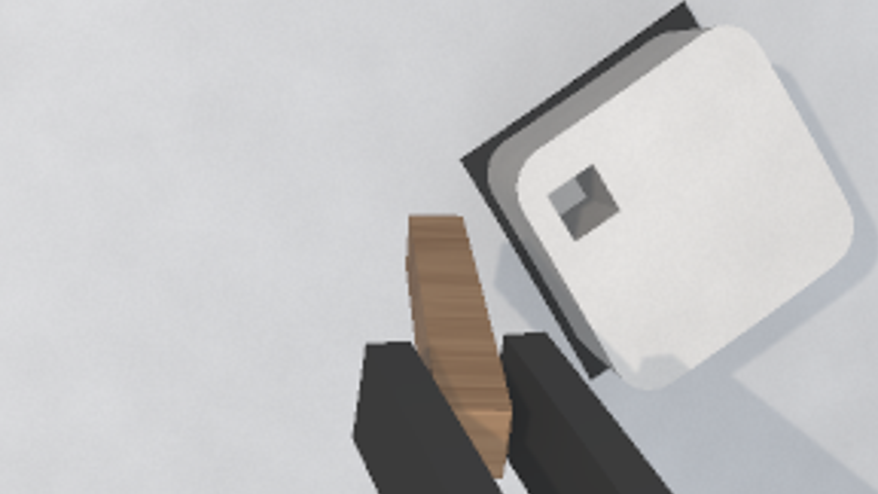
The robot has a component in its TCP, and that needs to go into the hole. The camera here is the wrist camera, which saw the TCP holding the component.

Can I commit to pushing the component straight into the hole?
No. Swing the component's tail end 2° to the right and 13° toward the top of the picture, pivoting on its tip. Twist it 34° anticlockwise, as seen from its tail end. Shift the component 29.4 mm to the right and 4.5 mm toward the top of the picture. Then guide it straight in.
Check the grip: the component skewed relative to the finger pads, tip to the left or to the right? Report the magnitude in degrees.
15° right
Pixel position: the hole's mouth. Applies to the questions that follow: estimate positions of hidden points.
(584, 203)
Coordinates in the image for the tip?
(433, 240)
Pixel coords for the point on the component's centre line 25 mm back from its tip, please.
(444, 294)
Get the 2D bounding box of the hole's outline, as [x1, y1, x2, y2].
[547, 164, 620, 241]
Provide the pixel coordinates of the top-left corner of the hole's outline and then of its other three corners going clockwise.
(547, 195), (593, 164), (620, 210), (575, 241)
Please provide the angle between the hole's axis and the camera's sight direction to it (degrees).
14
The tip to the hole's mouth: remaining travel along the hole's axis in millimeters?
Hard to tell when looking along the axis: about 0 to 19 mm. A look from the side would settle it.
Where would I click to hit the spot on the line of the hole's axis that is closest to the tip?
(600, 210)
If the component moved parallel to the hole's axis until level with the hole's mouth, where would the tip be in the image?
(425, 231)
